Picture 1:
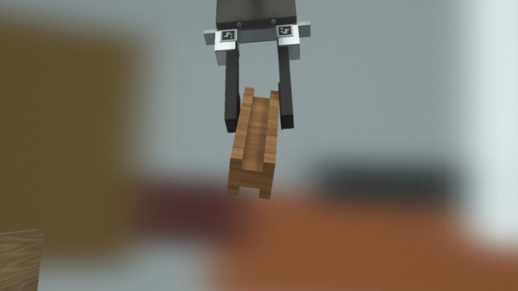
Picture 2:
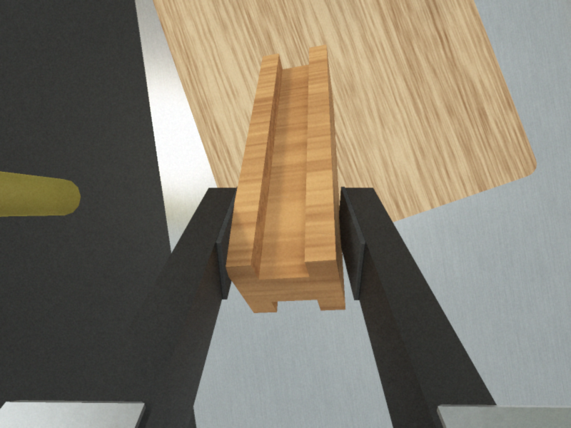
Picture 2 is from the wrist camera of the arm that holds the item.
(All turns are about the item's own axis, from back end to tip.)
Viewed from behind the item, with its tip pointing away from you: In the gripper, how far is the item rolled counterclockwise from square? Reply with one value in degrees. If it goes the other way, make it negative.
11.6
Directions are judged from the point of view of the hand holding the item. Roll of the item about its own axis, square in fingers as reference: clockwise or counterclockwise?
Counterclockwise
